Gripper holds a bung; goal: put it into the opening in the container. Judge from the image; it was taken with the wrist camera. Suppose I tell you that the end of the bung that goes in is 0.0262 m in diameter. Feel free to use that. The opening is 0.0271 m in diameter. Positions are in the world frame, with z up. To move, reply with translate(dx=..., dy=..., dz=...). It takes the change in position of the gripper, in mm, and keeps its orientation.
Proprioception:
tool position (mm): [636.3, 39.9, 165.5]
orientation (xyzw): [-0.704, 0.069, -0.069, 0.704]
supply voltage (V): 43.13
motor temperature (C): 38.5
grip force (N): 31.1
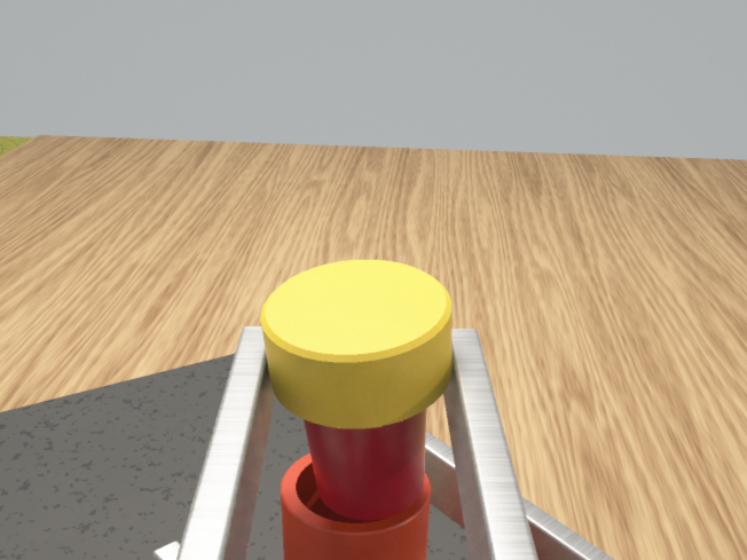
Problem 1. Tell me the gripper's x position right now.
636.3
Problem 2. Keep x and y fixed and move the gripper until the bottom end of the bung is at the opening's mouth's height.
translate(dx=0.0, dy=0.0, dz=-1.8)
